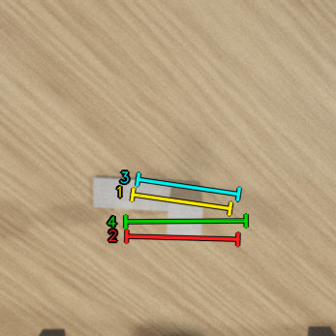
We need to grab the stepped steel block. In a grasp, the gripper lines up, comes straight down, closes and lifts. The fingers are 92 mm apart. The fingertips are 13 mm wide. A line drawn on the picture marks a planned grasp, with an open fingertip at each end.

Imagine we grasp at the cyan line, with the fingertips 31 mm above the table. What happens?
It's held firmly, and lifts cleanly.
